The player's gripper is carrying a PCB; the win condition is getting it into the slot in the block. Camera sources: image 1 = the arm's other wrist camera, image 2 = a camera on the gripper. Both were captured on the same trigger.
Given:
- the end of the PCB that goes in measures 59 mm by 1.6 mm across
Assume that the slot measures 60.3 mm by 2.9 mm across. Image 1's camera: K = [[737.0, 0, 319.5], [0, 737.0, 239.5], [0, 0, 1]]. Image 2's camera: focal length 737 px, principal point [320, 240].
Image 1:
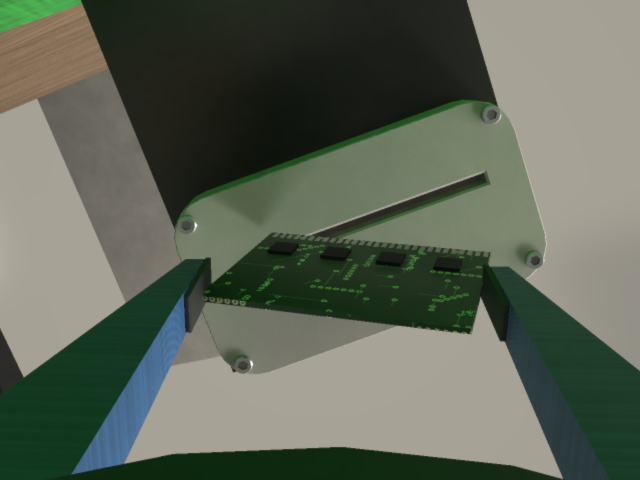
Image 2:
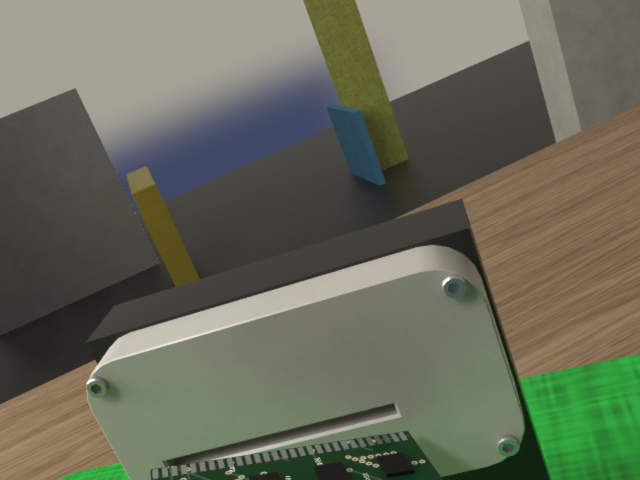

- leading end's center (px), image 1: [376, 244]
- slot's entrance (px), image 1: [384, 214]
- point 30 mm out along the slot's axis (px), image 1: [402, 236]
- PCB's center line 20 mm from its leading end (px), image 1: [358, 270]
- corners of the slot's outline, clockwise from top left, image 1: [280, 246], [484, 172], [487, 182], [284, 256]
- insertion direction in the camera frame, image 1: [-0.06, -0.21, 0.98]
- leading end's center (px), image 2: [284, 451]
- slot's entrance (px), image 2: [277, 439]
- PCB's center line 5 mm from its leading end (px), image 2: [289, 463]
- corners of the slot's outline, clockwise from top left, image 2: [165, 462], [394, 405], [397, 415], [170, 471]
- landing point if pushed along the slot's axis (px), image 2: [291, 420]
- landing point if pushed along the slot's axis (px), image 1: [371, 235]
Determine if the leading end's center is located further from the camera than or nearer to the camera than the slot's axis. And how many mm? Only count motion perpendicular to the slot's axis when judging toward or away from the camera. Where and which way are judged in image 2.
6.6 mm nearer
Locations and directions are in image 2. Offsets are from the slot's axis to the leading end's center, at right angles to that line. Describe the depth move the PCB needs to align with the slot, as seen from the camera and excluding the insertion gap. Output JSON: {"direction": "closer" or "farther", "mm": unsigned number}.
{"direction": "farther", "mm": 6.6}
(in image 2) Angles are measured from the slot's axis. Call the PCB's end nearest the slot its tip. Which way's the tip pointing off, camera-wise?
Away from the camera.
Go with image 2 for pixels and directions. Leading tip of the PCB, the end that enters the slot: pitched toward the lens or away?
Away
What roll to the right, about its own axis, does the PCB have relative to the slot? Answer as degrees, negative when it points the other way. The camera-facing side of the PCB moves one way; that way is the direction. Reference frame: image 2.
20
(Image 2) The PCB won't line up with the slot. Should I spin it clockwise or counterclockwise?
Spin it 20° counterclockwise.
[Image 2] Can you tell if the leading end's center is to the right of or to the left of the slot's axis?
right
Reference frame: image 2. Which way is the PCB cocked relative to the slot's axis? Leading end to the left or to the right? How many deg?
18° left
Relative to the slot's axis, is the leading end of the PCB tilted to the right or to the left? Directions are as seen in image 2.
left
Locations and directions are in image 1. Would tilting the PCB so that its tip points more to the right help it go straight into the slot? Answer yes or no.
no
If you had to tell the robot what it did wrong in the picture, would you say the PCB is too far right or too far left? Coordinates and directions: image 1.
I'd say it's too far left.
